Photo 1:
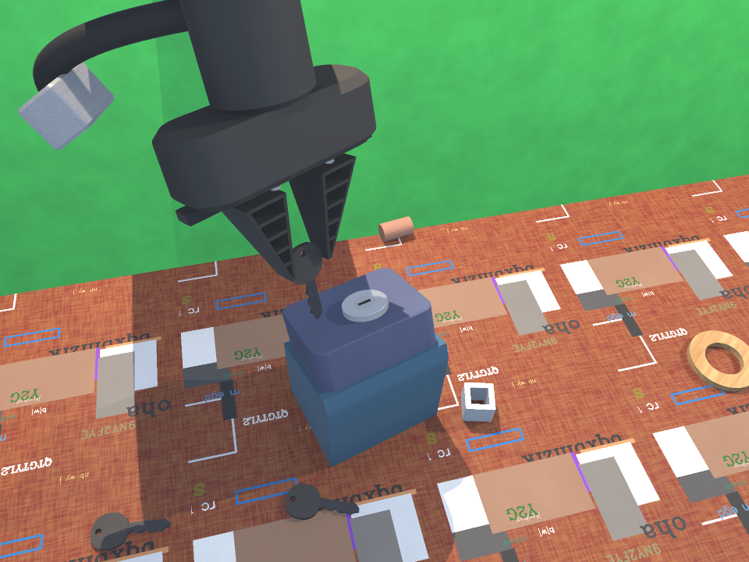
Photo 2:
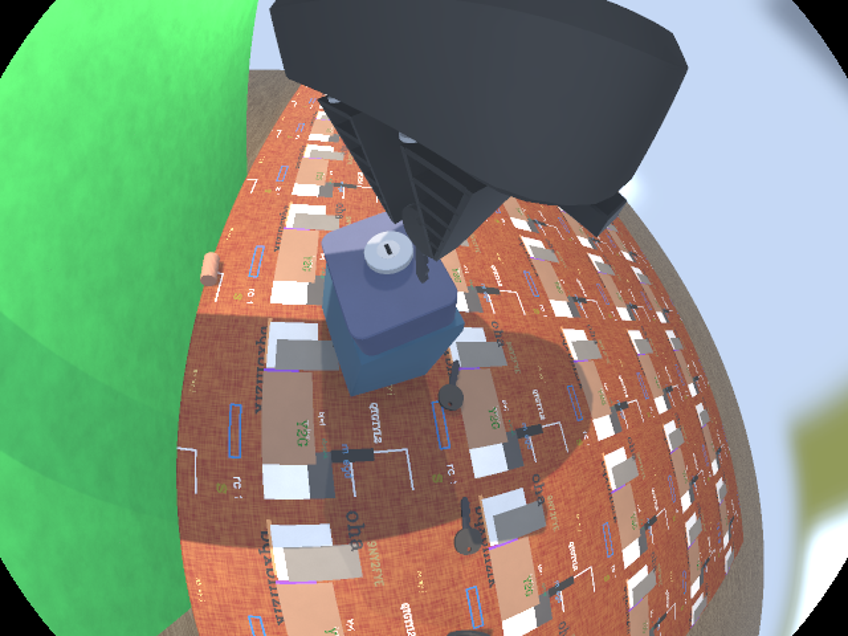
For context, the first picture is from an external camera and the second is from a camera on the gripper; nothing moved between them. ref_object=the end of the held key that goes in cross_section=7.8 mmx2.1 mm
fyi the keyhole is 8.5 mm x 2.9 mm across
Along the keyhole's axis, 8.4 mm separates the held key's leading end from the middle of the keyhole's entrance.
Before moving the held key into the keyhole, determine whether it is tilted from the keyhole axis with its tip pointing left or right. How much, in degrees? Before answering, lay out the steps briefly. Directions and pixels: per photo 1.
Tip at (317, 317)
30 mm back along its center line: (307, 275)
If it were straight, that would be at (306, 274)
The difference has a component of 0.5 px right
At about 1.78 px/mm, that's 0.5 / 1.78 = 0.3 mm
Its rear end leans asin(0.3 / 30) = 1° that way, so its tip points left
Answer: left, 1°
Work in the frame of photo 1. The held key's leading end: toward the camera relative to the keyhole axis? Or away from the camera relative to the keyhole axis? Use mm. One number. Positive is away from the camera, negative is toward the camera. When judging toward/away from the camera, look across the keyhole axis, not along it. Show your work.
Photo 1: tip at (317, 317), keyhole at (364, 302)
Photo 2: tip at (422, 281), keyhole at (388, 249)
Let g be the gap along the axis, d the offset away from photo 1's camera, and s the offset to the right in photo 1
s ≈ -29.7 mm
In photo 1 it looks -3.4 mm out along the axis: 0.84 g + 0.55 d + 0.02 s = -3.4
In photo 2 it looks 13.9 mm across the axis (right is positive): -0.99 d + 0.12 s = 13.9
Solving: g = 8.2 mm, d = -17.6 mm
Answer: -17.6
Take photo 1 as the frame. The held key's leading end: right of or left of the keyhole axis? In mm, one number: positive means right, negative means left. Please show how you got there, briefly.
Tip at (317, 317), keyhole at (364, 302)
Gap along the axis ≈ 8.4 mm
Pushed straight in, it lands at (320, 329)
Its miss has a component of 48.8 px left
Scale that way ≈ 1.64 px/mm
Offset = 48.8 / 1.64 = 29.8 mm
Answer: -29.8
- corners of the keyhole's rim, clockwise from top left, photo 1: (357, 303), (369, 298), (371, 300), (359, 305)
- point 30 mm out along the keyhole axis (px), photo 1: (355, 261)
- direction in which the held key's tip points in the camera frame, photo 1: [0.14, 0.83, 0.54]
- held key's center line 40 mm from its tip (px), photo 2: (422, 228)
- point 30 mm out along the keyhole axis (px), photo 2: (380, 213)
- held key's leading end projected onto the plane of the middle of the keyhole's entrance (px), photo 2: (423, 289)
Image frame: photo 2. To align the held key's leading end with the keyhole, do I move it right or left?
left
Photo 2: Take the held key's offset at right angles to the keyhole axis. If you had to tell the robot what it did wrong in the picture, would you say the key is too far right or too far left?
I'd say it's too far right.
